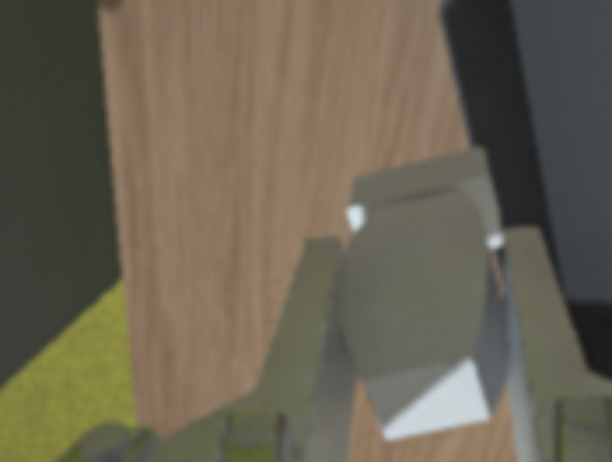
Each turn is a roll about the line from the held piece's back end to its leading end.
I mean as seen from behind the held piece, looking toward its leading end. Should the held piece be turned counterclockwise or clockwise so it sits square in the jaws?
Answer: Clockwise
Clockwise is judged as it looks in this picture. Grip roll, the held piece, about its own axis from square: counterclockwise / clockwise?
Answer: Counterclockwise
